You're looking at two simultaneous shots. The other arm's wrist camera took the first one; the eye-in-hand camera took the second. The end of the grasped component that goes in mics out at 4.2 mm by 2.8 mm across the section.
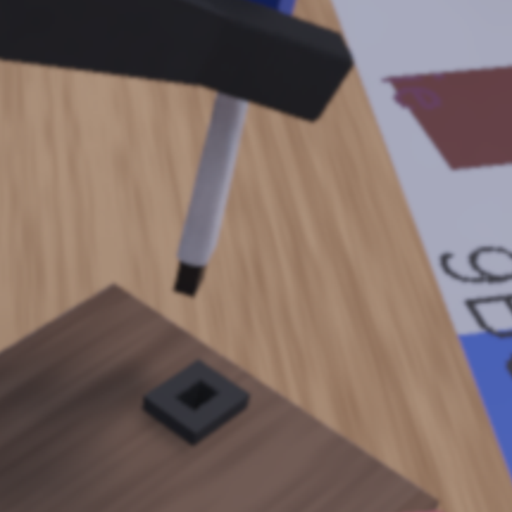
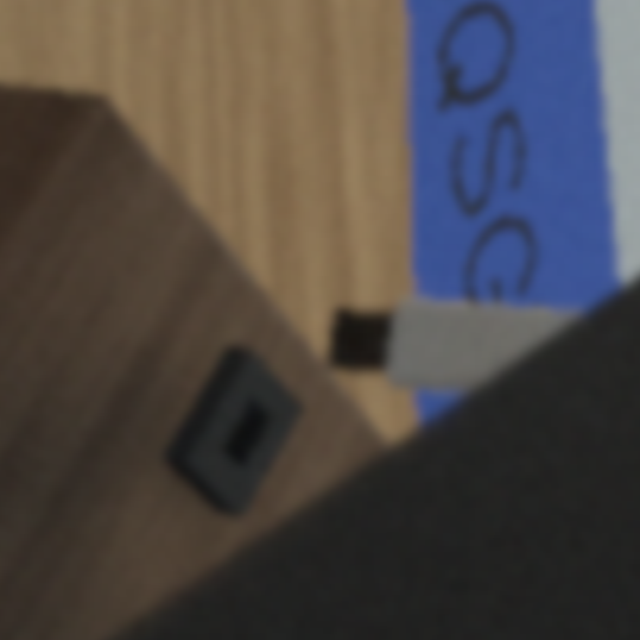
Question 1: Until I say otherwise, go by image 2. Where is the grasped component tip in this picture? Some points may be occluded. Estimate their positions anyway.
x=339, y=340
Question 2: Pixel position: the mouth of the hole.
x=248, y=434
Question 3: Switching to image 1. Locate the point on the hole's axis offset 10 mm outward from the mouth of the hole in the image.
x=208, y=332
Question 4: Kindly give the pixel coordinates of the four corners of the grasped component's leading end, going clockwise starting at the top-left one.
x=181, y=273, x=203, y=280, x=194, y=298, x=172, y=292
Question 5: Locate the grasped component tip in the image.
x=188, y=286
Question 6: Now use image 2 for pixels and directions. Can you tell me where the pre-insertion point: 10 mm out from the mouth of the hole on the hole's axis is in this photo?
x=360, y=454
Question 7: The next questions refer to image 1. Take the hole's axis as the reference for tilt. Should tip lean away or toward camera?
away
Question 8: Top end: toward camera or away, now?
away
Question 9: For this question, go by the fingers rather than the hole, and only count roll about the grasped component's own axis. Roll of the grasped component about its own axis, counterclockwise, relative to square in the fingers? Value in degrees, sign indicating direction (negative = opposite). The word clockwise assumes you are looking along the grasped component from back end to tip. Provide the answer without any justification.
-27
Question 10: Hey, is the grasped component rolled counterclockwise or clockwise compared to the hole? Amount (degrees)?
counterclockwise, 26 degrees
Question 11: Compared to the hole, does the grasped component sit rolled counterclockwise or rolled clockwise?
counterclockwise
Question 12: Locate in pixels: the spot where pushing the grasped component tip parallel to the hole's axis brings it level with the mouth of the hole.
x=178, y=345
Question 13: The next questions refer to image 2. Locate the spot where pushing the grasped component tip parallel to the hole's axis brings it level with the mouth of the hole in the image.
x=231, y=323
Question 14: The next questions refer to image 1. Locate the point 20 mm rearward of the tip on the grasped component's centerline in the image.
x=223, y=136
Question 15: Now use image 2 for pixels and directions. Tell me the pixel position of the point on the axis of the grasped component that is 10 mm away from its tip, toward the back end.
x=465, y=347
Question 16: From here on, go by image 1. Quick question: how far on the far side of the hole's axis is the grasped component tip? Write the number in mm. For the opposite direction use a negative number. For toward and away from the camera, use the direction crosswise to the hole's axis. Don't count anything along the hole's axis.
8.4
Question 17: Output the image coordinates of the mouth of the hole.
x=197, y=394
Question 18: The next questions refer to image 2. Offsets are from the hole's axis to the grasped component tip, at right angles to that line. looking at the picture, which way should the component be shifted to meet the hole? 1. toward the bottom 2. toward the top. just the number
1
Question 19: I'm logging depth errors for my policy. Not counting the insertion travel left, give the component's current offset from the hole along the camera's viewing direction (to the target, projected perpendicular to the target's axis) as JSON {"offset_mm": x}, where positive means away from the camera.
{"offset_mm": -4.5}
